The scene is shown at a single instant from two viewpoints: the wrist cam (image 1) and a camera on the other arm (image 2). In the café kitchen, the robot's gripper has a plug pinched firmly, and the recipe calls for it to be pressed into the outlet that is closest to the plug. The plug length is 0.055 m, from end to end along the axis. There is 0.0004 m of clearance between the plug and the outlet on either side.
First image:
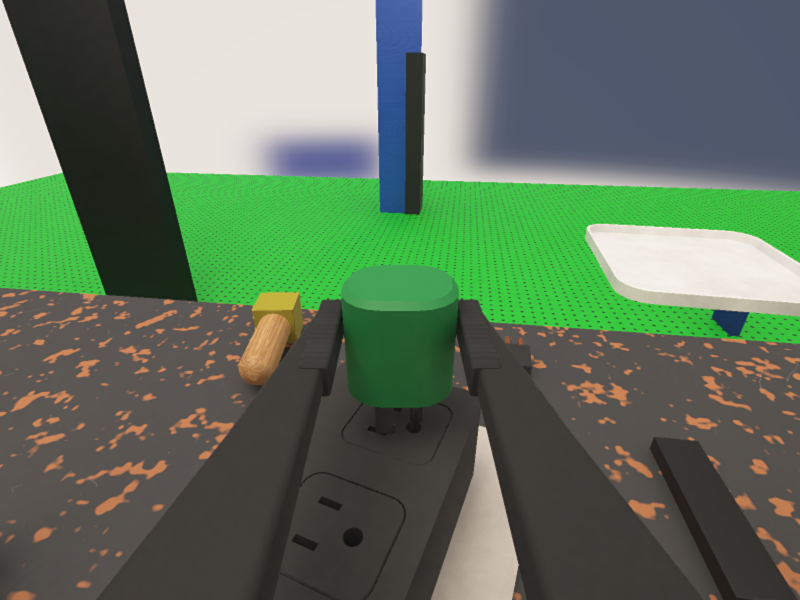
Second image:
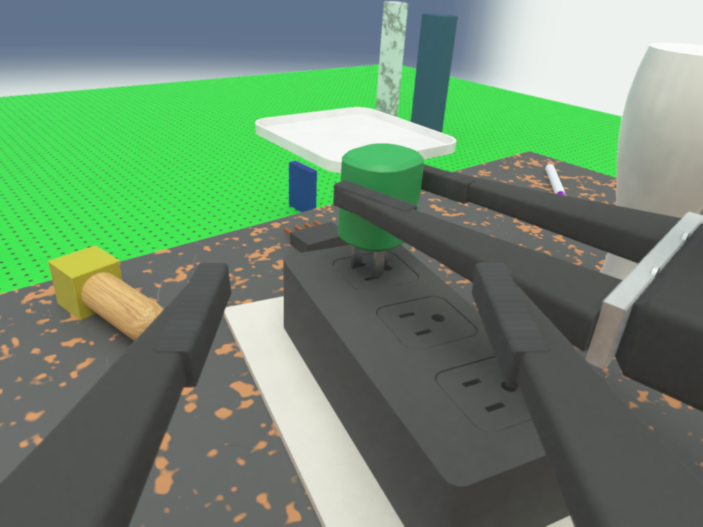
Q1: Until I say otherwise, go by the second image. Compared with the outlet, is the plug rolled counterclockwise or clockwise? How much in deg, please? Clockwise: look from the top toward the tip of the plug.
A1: counterclockwise, 23 degrees

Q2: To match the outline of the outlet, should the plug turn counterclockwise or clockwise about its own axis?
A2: clockwise

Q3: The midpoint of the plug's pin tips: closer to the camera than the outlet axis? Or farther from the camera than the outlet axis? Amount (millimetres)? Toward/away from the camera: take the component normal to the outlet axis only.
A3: farther, 1.3 mm

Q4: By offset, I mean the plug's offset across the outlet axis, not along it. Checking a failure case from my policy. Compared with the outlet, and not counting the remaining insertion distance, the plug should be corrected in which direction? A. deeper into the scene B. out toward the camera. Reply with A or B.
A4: B

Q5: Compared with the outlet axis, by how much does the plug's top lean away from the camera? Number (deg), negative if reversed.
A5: 0

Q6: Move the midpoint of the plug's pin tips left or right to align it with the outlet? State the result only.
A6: right

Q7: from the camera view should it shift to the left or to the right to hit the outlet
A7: to the right

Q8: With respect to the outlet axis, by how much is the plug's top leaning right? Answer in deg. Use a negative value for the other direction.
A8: 0

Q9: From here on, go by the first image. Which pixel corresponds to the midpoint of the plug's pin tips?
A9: [400, 419]

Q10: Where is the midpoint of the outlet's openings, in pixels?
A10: [398, 422]

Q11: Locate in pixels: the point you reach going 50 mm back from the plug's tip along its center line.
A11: [399, 295]

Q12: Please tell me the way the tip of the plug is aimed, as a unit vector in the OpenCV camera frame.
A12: [0.00, 0.89, 0.46]

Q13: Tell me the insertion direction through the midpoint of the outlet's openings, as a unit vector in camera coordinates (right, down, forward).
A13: [0.00, 0.89, 0.46]

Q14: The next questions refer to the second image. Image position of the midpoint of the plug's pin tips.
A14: [373, 268]

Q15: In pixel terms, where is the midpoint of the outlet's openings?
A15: [375, 269]

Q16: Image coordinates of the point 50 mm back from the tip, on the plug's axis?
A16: [382, 164]

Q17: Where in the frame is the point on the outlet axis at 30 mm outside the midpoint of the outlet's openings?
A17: [380, 210]

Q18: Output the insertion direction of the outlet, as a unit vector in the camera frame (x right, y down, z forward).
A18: [-0.06, 0.88, 0.48]

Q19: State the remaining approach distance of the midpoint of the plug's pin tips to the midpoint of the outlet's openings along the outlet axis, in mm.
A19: 0.1 mm

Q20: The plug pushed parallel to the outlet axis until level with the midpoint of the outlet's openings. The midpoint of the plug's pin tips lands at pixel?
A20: [373, 268]

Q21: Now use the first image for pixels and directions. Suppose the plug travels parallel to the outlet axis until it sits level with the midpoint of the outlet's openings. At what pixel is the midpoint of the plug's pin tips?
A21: [400, 420]

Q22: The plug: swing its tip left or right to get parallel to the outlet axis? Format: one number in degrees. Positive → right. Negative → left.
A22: 0
